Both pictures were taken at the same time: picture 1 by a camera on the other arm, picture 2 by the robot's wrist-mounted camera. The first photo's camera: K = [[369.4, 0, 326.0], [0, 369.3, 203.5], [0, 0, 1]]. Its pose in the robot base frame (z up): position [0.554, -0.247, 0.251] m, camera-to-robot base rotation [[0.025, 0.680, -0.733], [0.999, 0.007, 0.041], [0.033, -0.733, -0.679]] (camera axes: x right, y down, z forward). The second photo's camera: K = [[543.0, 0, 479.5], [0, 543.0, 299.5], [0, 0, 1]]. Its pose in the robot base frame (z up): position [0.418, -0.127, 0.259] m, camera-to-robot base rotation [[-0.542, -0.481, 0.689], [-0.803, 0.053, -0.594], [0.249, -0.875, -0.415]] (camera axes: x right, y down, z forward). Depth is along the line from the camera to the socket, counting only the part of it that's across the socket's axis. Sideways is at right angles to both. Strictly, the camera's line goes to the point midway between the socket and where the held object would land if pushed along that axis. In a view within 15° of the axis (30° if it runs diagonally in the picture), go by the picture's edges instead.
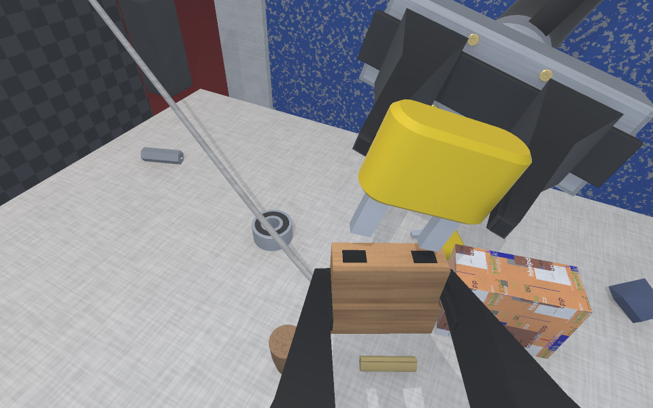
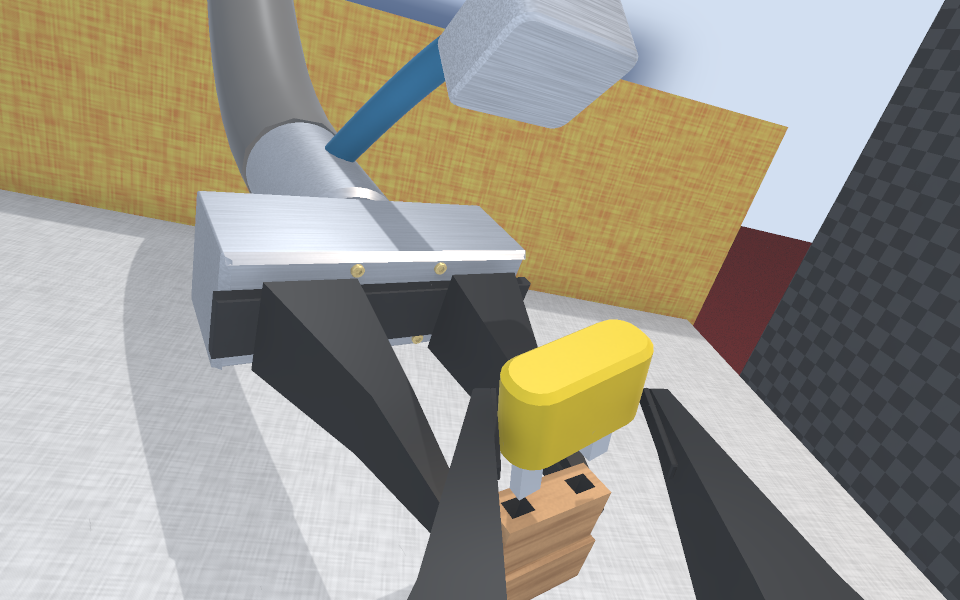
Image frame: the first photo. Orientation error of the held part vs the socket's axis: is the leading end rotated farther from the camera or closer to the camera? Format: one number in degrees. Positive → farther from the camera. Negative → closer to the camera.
-6

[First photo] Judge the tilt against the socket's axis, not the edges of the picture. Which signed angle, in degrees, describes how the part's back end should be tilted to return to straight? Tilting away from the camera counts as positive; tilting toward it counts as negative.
-6°

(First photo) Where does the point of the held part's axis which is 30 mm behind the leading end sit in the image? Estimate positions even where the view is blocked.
(445, 158)

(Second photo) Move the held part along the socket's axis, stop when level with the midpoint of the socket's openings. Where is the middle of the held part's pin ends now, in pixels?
(549, 493)

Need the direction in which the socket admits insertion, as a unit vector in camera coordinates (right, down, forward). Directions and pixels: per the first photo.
[-0.04, 0.75, 0.66]

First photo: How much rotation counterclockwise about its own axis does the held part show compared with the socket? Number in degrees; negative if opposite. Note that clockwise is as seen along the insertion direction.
0

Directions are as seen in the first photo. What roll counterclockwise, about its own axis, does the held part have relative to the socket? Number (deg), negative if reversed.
0

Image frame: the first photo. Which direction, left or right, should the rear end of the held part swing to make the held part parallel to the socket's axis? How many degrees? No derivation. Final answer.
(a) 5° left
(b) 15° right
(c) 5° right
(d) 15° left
d

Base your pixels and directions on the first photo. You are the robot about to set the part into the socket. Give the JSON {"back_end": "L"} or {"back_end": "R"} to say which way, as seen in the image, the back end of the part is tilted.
{"back_end": "R"}

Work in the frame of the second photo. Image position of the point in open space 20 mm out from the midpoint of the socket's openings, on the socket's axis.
(576, 436)

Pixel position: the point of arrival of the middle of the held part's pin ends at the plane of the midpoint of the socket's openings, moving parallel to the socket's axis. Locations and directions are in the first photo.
(389, 257)

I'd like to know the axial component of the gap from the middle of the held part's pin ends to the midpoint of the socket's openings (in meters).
0.0084 m

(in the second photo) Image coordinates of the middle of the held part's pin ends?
(559, 470)

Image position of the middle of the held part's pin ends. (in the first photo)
(393, 238)

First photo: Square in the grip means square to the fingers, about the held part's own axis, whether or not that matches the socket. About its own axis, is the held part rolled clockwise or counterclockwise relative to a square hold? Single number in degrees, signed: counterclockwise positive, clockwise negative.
31

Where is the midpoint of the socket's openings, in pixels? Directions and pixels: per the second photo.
(550, 494)

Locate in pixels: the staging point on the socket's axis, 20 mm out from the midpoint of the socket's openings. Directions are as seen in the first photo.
(400, 209)

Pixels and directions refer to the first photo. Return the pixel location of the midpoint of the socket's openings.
(389, 256)

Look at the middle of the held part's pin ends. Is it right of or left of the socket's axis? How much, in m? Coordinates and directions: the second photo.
left, 0.0003 m

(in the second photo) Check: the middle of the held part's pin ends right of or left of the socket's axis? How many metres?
left, 0.0003 m
